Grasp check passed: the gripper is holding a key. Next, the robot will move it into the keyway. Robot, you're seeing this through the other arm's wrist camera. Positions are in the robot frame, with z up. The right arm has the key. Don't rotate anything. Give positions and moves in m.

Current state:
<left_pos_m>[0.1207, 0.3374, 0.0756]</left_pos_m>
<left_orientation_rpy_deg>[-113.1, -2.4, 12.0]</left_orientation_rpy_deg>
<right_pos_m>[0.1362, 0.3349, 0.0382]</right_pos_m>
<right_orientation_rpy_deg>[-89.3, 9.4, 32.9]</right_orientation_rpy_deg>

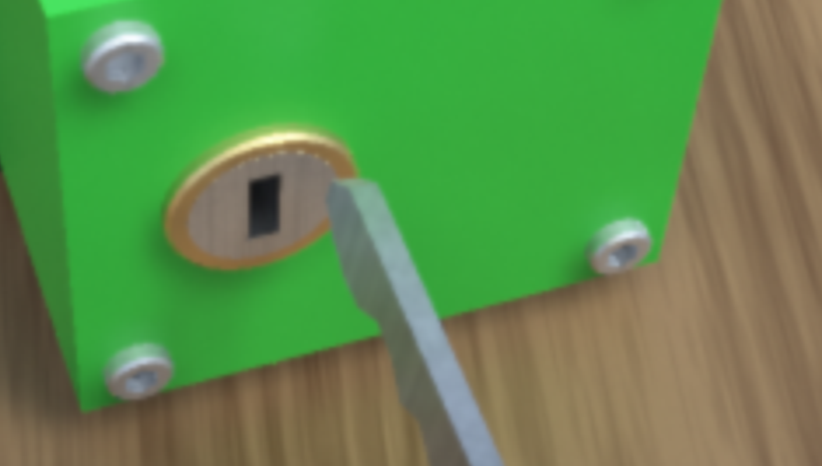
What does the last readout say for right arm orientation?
[-89.3, 9.4, 32.9]
